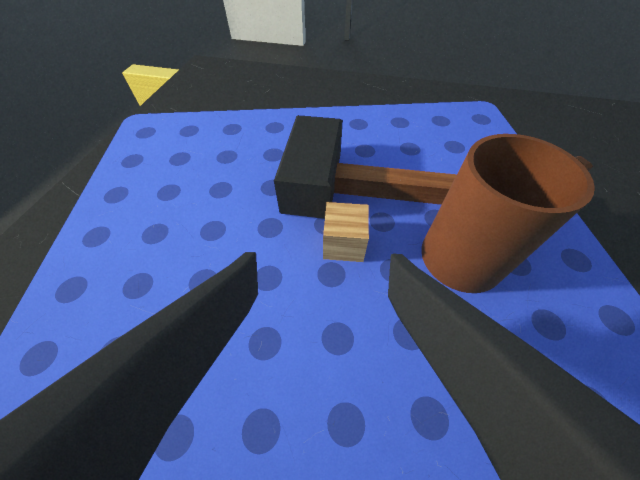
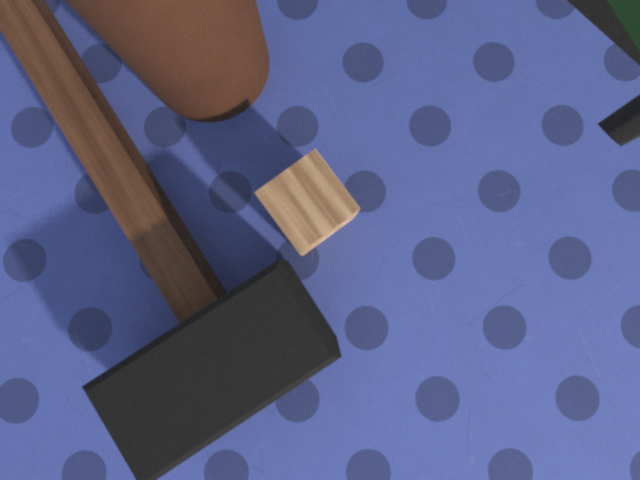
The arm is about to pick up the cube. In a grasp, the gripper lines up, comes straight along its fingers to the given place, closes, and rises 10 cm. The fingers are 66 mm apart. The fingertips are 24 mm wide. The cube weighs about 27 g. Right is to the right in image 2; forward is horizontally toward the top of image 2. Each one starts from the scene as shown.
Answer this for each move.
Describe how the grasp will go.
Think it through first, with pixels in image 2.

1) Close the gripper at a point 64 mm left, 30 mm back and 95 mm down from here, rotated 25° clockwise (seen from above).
Open fingertips: (311, 145) and (342, 253)
Their height above the table: -5 mm
Way in: a finger hits the table at (350, 130).
Answer: A finger hits the table on the way in.

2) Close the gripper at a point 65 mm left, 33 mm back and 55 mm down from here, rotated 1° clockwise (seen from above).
Open fingertips: (282, 135) and (371, 242)
Their height above the table: 35 mm
Way in: clear.
The fingers overlap it by 7 mm from their tips.
Width at the pads: 35 mm
Once gripped, the pads press on it head-on.
Weight: about 27 g
Center of mass: (308, 206)
The pads can hold that.
Answer: It's held firmly, and lifts cleanly.

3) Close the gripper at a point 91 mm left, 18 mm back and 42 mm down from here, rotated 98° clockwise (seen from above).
Open fingertips: (202, 188) and (330, 108)
Their height above the table: 48 mm
Way in: clear.
Between the pads: nothing. They close 4 mm to the side of it.
Answer: The fingers miss it, and close on air.
